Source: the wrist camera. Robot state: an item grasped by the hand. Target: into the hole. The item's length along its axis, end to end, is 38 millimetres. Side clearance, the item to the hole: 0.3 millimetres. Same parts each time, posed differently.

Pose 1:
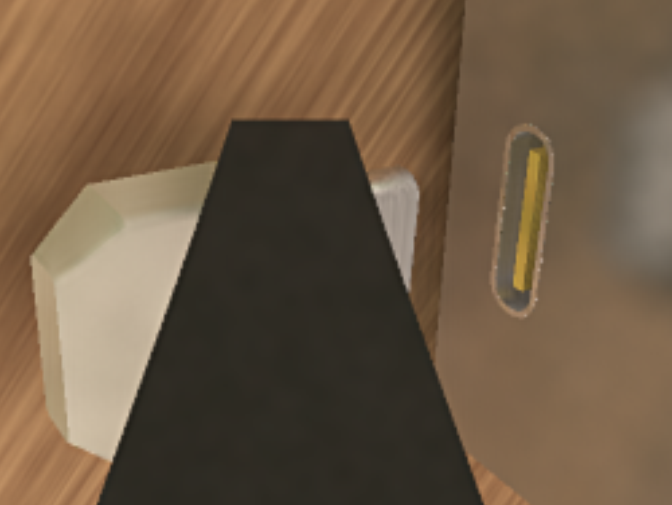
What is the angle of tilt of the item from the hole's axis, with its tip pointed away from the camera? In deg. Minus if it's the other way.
0.4

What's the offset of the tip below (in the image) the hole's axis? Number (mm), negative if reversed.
-0.1

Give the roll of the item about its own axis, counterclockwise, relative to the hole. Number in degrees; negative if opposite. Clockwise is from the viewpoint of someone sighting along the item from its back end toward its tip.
0.0

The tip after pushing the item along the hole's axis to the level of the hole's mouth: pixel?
(519, 224)

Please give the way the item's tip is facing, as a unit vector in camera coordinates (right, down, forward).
[0.86, -0.23, 0.46]

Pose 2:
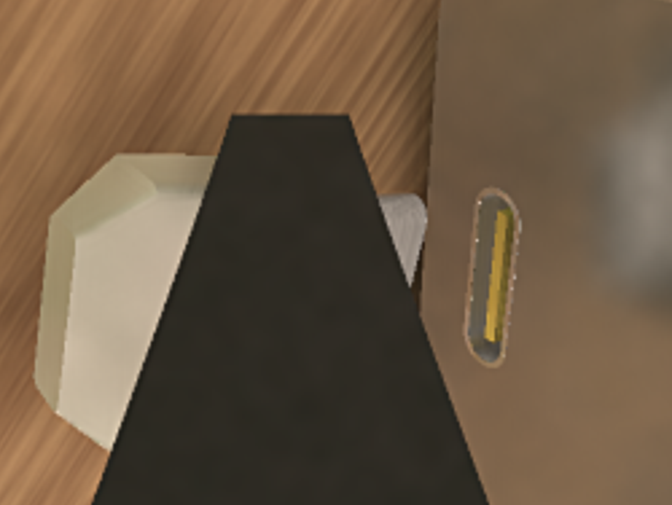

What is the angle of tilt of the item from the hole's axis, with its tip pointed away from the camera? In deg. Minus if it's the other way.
7.2

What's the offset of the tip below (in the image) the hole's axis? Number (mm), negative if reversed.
-2.6

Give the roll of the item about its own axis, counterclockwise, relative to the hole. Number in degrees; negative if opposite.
-0.8

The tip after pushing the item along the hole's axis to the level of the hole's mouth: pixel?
(508, 251)

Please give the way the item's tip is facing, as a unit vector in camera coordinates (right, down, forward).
[0.83, -0.07, 0.55]

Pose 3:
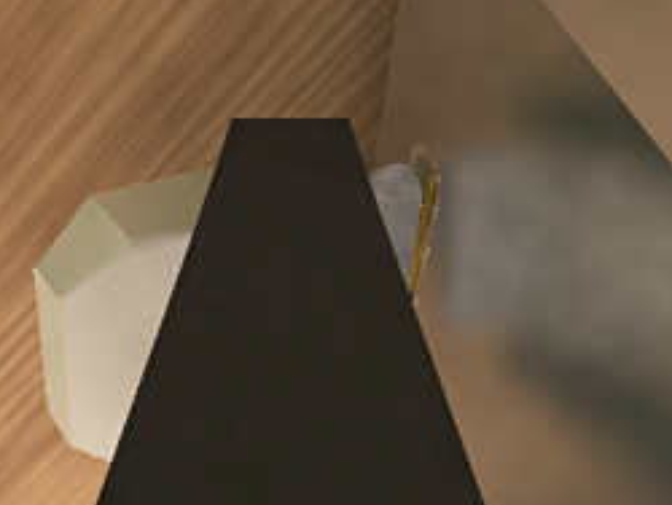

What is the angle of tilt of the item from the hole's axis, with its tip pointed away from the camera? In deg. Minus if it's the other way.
14.1

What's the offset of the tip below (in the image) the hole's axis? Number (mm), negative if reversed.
1.7

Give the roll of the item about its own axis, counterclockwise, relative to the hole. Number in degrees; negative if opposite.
11.1

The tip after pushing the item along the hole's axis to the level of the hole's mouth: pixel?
(420, 251)

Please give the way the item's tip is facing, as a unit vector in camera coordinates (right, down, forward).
[0.85, -0.27, 0.45]

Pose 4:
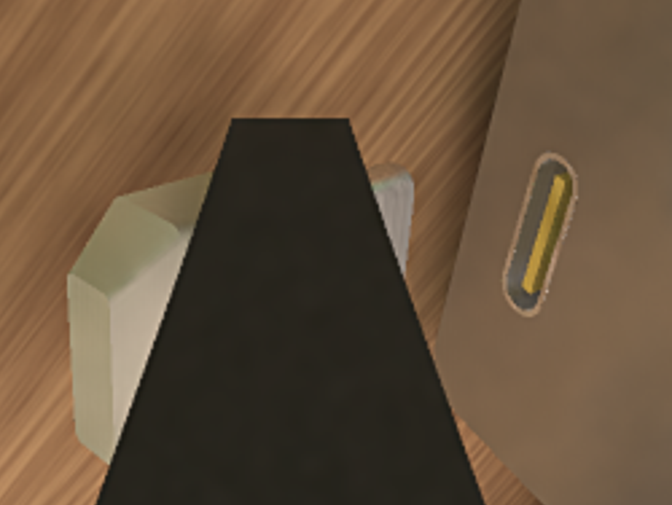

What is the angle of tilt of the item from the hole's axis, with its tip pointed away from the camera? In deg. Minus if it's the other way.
12.0

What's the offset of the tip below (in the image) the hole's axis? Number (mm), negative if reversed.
-3.2

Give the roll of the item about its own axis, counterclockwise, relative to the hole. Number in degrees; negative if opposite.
10.6

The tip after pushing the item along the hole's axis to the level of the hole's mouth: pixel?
(562, 203)

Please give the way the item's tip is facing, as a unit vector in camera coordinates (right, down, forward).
[0.72, -0.29, 0.63]

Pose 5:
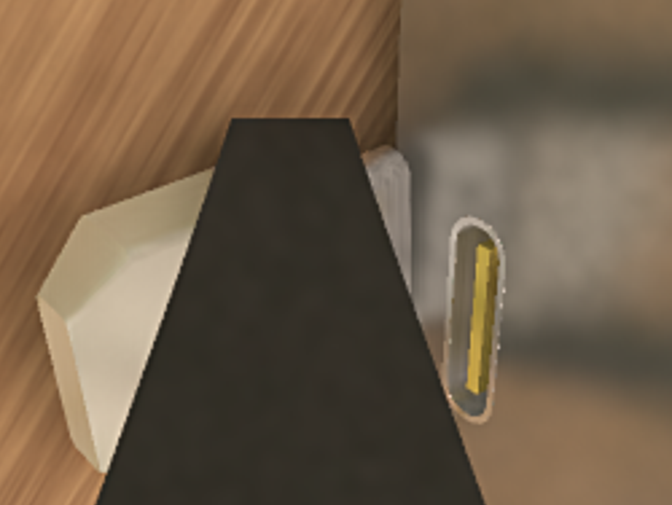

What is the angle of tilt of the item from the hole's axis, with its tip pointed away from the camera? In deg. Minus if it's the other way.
-1.3

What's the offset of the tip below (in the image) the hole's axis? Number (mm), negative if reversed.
-11.1

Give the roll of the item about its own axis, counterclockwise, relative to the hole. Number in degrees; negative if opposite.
-0.5

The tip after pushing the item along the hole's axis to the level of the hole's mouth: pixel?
(401, 237)

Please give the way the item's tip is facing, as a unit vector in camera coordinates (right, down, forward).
[0.81, -0.37, 0.46]

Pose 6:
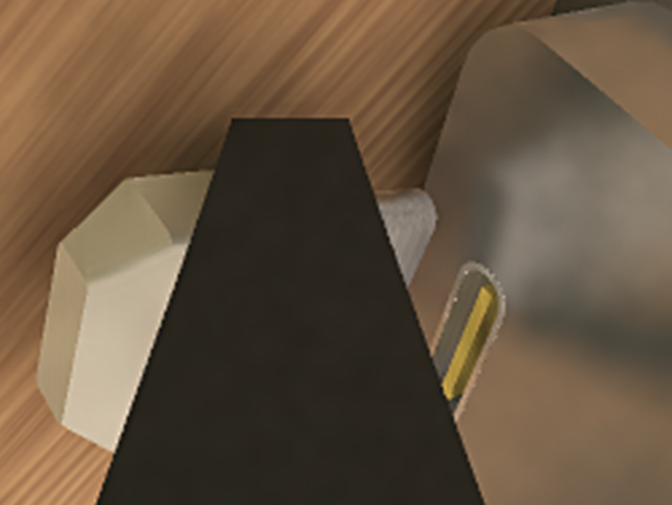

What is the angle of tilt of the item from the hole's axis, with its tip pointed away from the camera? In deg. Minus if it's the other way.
7.0

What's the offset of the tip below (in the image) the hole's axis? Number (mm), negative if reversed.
-9.9

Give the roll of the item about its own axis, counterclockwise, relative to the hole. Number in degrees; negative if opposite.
1.8

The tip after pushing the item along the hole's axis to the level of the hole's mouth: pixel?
(438, 260)

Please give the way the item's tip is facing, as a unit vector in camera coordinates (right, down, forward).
[0.82, -0.16, 0.55]

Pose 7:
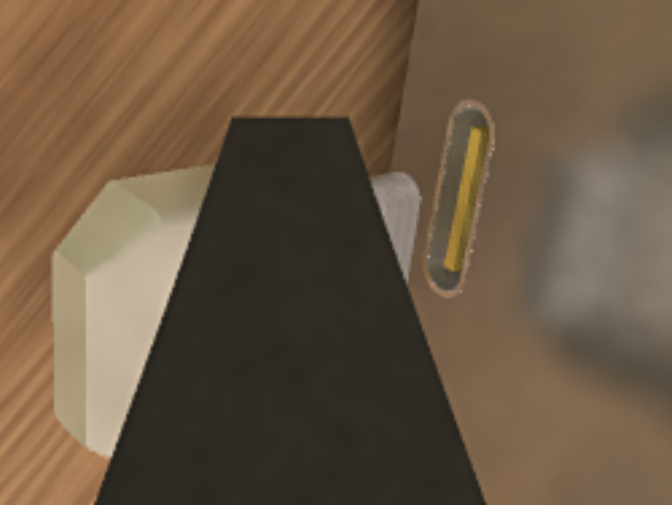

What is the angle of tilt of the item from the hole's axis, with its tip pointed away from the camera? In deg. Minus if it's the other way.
4.3

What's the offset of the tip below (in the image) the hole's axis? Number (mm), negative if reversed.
6.2

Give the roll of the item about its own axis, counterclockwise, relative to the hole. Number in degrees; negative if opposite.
0.0

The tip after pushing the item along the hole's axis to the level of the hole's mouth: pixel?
(472, 254)

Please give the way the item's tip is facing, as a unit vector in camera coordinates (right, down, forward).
[0.79, -0.21, 0.58]
